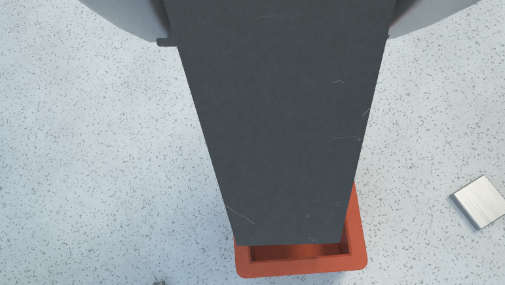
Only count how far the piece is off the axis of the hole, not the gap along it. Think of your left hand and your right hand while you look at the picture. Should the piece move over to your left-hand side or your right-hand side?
It should move over to the right-hand side.
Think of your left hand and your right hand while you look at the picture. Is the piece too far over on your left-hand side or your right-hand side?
It's too far over on the left-hand side.
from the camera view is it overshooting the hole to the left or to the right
to the left
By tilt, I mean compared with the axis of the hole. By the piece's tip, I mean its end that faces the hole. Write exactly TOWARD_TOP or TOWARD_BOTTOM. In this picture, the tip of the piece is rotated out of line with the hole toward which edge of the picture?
TOWARD_BOTTOM
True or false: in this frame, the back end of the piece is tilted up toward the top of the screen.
True
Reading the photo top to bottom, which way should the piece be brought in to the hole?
Toward the bottom
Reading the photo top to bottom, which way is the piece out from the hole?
Toward the top
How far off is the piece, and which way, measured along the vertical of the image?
1.7 mm toward the top
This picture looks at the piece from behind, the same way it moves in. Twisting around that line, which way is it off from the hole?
Clockwise.
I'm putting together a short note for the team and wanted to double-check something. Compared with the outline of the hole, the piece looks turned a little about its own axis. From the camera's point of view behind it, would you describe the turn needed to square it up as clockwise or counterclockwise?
Counterclockwise
